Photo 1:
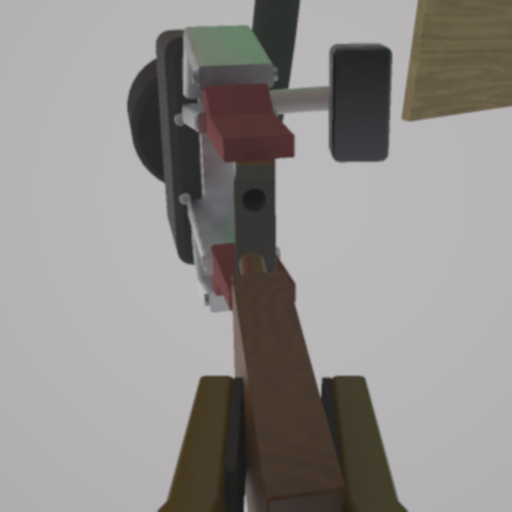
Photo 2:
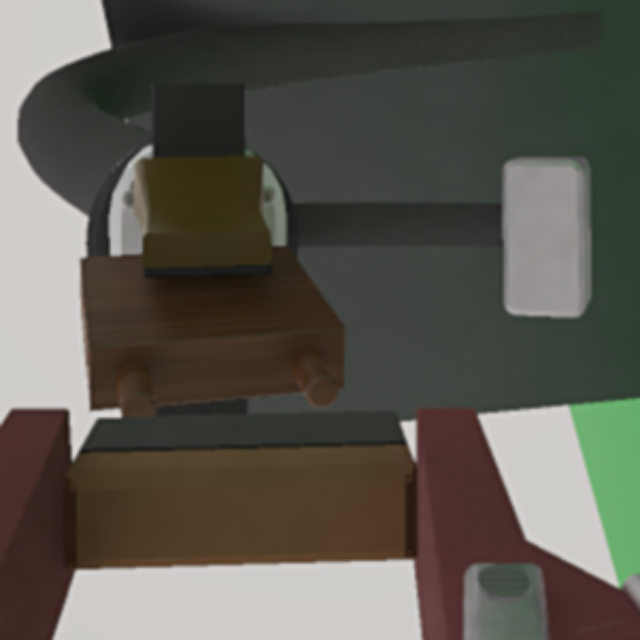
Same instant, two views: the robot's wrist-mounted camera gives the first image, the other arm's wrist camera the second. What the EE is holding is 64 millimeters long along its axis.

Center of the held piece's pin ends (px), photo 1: (251, 309)
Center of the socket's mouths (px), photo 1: (255, 249)
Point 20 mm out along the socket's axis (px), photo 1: (252, 283)
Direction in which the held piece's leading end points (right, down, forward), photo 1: [-0.16, -0.51, 0.84]
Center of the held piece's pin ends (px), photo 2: (232, 401)
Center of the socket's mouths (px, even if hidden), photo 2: (247, 455)
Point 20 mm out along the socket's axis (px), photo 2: (251, 414)
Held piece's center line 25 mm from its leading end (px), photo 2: (210, 343)
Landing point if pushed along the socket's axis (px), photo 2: (224, 455)
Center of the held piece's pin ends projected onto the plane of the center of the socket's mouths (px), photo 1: (255, 259)
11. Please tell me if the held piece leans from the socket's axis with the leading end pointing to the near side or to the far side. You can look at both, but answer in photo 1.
Near side
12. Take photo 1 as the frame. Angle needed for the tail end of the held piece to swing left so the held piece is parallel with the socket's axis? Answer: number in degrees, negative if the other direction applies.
+10
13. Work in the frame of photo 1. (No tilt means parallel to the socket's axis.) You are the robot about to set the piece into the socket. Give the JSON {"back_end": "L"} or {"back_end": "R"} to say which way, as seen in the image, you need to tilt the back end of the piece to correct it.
{"back_end": "L"}
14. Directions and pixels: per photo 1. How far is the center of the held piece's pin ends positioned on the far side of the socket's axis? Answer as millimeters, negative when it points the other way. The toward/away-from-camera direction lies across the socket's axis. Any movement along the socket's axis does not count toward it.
+3.0
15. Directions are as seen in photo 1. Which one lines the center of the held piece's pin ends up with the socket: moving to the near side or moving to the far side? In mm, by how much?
3.0 mm to the near side
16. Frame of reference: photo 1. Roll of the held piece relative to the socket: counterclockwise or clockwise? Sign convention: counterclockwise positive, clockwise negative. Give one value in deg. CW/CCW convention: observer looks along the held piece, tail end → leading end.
0
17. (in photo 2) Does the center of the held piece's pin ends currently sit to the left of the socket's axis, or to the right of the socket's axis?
Left
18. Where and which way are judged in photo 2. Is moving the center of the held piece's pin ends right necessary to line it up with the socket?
Yes
